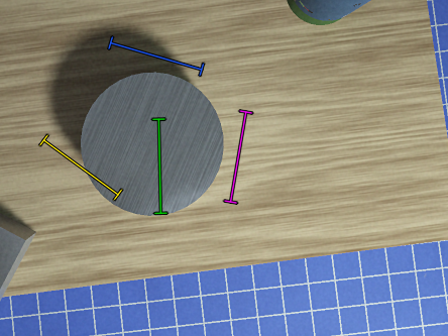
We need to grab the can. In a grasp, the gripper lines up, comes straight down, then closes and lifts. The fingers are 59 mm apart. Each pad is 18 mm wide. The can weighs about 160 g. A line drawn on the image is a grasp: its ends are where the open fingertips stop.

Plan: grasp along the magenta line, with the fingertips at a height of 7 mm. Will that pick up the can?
No
